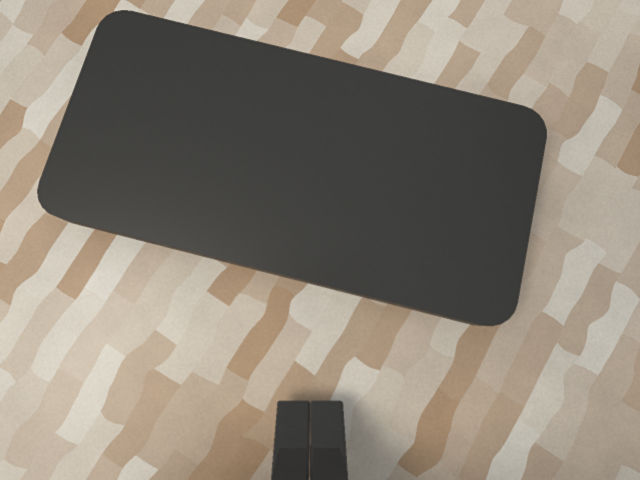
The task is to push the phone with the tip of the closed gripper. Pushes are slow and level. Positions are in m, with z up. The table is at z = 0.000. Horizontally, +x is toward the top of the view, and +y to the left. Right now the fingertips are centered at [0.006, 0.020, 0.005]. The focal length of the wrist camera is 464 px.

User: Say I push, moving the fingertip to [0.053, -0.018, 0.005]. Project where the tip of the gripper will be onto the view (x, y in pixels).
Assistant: [428, 254]

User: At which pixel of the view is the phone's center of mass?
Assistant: [298, 164]

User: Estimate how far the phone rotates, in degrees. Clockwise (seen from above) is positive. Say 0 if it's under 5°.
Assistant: -14
